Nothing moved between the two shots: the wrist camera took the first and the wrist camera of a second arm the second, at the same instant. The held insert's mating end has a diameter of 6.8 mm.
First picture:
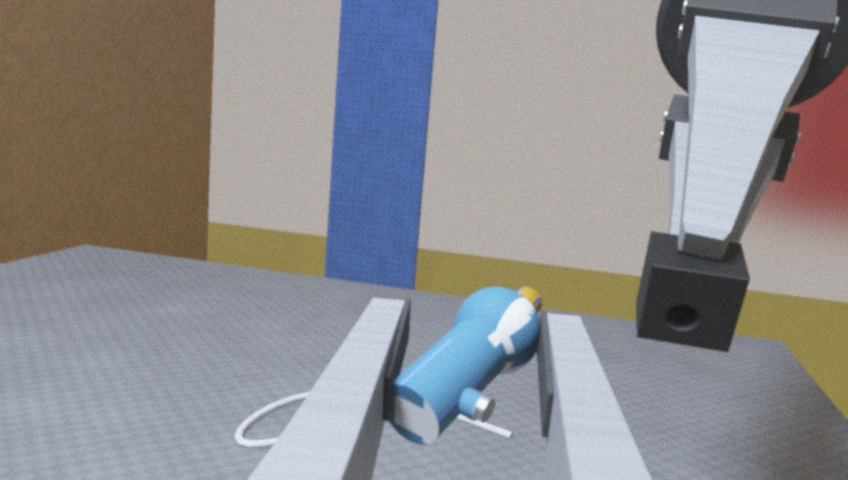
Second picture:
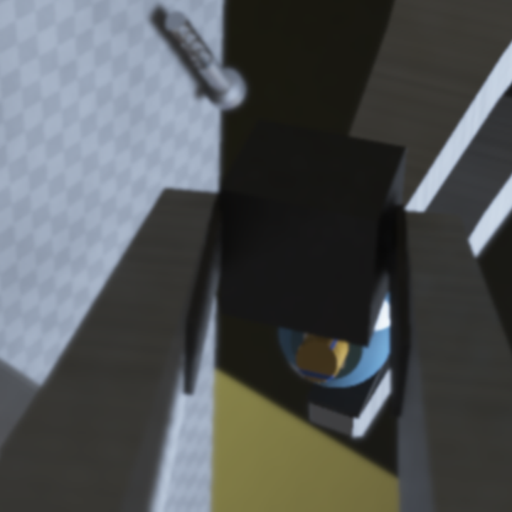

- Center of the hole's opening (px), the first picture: (682, 317)
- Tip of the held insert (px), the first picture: (529, 299)
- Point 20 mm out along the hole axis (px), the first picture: (687, 373)
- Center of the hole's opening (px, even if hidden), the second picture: (311, 199)
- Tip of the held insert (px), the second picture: (316, 361)
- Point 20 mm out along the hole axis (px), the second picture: (348, 119)
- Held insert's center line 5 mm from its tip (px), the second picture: (323, 349)
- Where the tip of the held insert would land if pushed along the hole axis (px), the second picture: (309, 379)
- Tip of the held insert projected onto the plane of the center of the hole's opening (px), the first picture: (531, 290)
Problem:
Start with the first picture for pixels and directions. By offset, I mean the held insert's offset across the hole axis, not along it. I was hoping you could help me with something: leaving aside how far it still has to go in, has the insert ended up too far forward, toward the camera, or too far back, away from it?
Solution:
forward
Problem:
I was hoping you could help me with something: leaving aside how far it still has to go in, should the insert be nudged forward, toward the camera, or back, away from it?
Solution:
back
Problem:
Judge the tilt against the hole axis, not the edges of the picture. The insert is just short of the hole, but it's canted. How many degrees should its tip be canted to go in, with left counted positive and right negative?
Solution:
+21.7°
